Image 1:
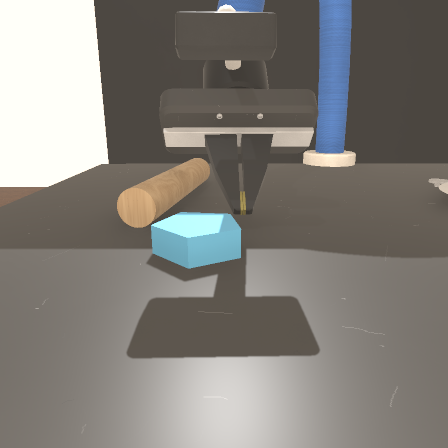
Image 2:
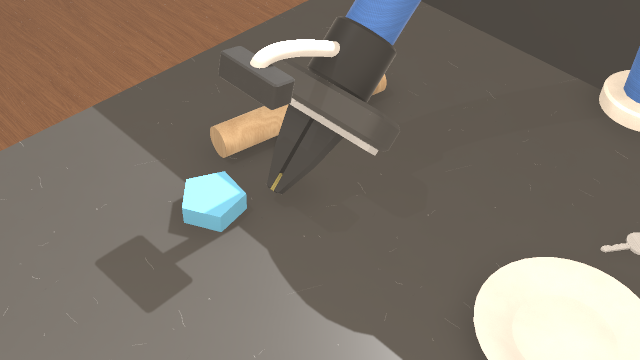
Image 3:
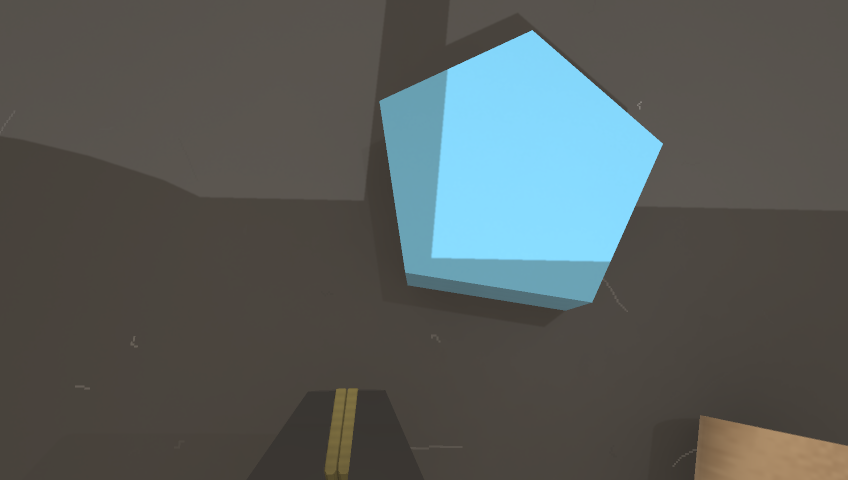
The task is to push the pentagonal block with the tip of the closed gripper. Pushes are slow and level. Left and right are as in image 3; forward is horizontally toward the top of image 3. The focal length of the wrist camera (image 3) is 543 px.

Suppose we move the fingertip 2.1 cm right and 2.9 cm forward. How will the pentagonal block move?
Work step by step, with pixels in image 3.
The push goes from [349, 400] to [454, 250].
In image 3, it goes mostly up.
The center of mass is at [506, 180]. Projected to the push's height, it's at [509, 174].
The push's line passes through the center of mass.
Pushing up, through the center of mass, slides it with almost no turn.
Answer: It slides along with almost no turn.

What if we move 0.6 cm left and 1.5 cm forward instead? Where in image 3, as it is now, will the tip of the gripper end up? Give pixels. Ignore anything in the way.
[318, 321]
